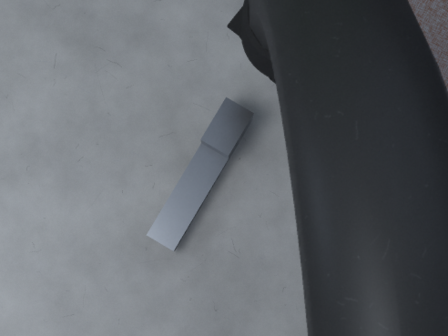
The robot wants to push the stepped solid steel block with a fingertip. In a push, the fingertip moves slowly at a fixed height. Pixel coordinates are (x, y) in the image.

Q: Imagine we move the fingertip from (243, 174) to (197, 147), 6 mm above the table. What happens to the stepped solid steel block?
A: It slides, and turns counterclockwise by about 30° (seen from above).
